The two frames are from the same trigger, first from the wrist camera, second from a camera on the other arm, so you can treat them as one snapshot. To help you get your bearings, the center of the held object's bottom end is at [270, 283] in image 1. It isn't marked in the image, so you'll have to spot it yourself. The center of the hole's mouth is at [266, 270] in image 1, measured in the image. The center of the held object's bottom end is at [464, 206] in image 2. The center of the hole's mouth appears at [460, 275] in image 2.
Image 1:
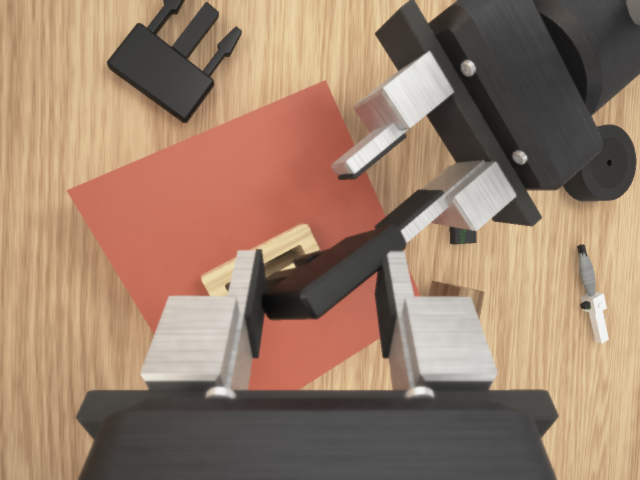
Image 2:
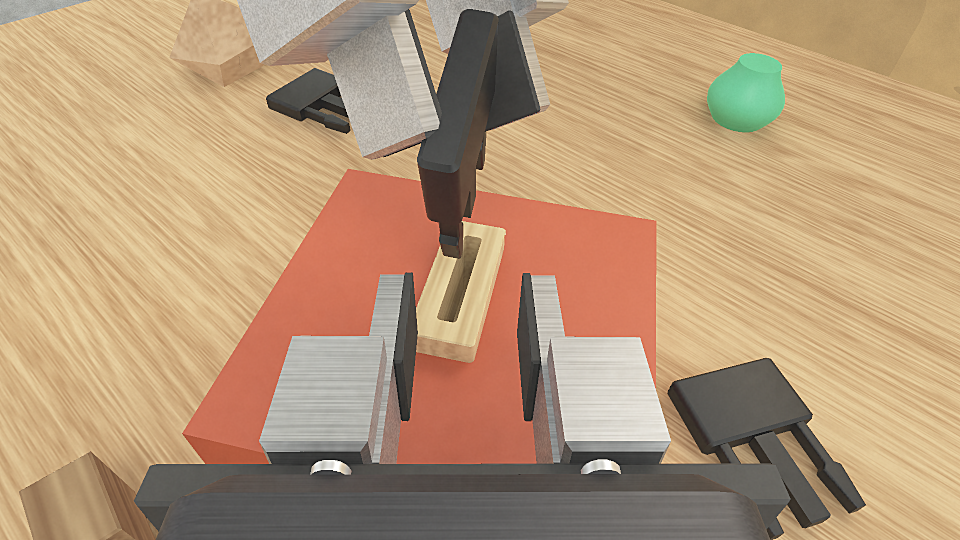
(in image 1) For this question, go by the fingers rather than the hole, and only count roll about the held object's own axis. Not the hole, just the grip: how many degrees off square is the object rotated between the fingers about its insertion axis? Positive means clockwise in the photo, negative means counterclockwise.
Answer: -34°
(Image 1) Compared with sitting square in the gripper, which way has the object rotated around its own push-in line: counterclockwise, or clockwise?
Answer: It has rotated counterclockwise, by 34 degrees.
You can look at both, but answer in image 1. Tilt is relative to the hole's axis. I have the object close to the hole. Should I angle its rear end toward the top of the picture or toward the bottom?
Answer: Bottom
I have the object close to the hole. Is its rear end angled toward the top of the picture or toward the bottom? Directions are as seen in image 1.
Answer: Top
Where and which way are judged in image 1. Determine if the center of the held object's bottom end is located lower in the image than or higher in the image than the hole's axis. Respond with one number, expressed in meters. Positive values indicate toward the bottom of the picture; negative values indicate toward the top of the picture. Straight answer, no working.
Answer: +0.0015
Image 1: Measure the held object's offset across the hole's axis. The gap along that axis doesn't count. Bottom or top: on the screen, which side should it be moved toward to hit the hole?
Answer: top
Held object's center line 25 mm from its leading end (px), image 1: [308, 276]
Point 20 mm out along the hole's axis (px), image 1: [275, 276]
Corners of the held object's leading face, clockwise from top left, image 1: [230, 300], [298, 256], [305, 267], [238, 313]
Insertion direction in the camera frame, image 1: [-0.32, -0.07, 0.95]
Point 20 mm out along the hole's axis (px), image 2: [461, 227]
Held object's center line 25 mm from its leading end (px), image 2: [462, 155]
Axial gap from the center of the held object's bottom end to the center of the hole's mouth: 0.0251 m
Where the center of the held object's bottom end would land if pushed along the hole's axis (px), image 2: [463, 268]
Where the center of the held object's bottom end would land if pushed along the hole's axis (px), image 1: [259, 274]
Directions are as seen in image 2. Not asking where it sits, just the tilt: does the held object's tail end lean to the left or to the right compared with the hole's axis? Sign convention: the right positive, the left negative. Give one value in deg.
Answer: -2
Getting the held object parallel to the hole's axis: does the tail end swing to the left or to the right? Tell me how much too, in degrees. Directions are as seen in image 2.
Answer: 2 degrees right
